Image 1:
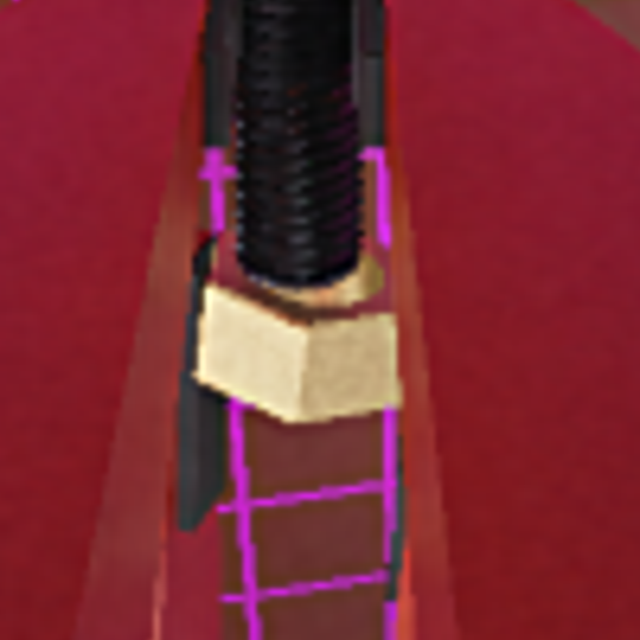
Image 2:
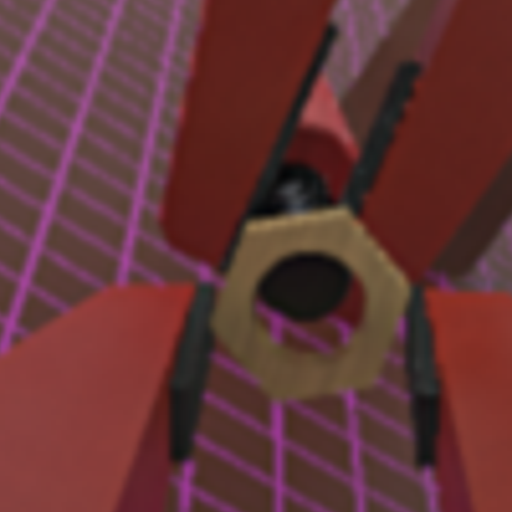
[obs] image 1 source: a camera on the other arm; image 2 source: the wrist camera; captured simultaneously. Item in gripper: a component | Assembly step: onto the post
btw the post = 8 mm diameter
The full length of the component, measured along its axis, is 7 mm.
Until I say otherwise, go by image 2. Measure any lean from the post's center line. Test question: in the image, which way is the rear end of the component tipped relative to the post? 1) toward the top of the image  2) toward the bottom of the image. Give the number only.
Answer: 1
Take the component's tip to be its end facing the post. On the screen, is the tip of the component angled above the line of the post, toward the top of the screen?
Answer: No
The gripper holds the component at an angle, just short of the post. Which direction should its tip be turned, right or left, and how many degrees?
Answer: Left, 4 degrees
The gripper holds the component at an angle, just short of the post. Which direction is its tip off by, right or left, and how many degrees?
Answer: Right, 4 degrees
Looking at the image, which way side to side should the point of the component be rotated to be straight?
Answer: Left
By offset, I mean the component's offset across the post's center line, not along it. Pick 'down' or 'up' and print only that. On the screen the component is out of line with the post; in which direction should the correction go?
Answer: up
